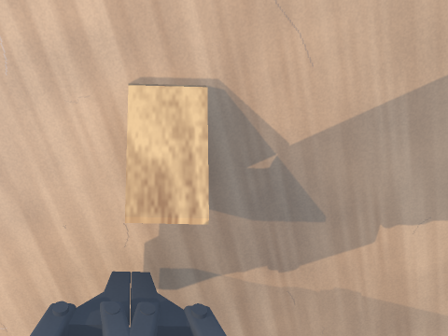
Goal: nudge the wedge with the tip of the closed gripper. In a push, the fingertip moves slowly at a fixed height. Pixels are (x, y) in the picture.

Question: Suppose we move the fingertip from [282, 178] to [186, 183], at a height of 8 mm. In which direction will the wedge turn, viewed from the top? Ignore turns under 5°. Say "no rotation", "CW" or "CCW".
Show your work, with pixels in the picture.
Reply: In the picture, it goes mostly left.
The center of mass is at [165, 161].
The push's line passes below the center of mass.
Pushing left, below the center of mass, turns it clockwise.
Answer: CW
